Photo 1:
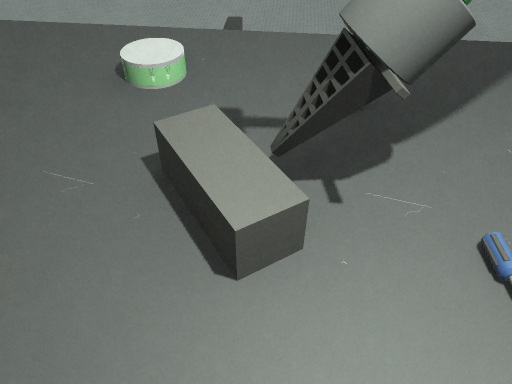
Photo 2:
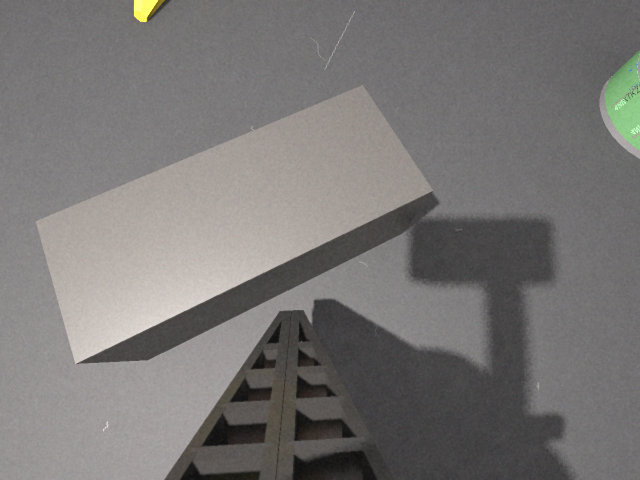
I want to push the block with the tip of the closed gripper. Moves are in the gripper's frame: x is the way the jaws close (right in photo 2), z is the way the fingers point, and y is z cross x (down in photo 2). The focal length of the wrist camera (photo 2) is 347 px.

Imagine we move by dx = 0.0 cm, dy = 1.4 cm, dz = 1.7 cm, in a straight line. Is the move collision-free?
Yes
